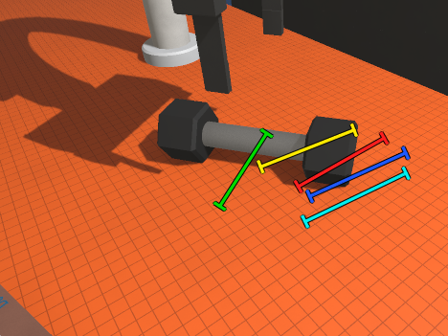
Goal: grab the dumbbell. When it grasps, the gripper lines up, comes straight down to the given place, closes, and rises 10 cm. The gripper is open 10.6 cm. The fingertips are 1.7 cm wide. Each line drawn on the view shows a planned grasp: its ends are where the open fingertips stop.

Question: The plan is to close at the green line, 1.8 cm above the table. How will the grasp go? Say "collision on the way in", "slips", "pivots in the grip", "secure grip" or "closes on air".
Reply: secure grip
